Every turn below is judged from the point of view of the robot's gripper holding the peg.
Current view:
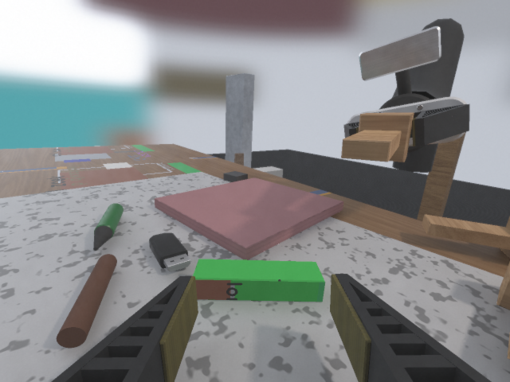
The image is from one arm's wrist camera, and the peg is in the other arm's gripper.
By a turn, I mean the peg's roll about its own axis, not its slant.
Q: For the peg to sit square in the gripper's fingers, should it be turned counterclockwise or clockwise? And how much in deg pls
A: 10 deg clockwise
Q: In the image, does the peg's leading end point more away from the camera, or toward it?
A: Toward
